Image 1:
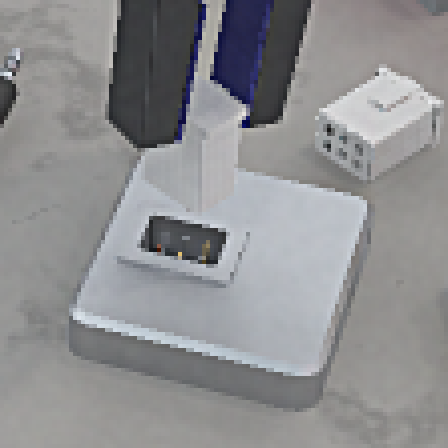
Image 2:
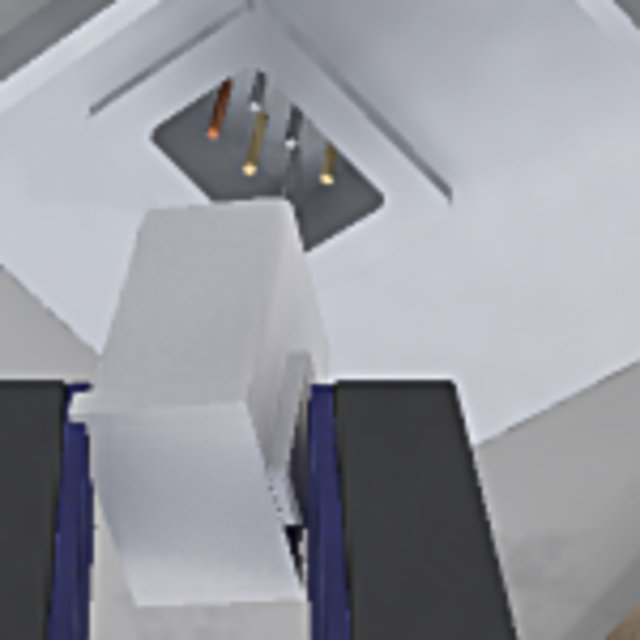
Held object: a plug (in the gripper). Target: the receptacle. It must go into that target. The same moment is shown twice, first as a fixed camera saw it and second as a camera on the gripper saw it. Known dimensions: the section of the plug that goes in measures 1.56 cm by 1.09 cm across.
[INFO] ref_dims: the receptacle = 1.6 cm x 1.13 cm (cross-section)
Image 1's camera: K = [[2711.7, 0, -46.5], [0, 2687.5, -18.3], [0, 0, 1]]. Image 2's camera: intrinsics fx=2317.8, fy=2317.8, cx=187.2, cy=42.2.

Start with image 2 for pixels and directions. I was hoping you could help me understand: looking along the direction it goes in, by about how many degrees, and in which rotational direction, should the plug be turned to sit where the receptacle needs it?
29° counterclockwise
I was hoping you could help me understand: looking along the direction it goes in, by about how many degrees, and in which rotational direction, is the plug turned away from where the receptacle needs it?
29° clockwise
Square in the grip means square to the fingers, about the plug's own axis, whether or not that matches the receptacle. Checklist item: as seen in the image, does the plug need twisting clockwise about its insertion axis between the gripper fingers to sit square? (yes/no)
Yes
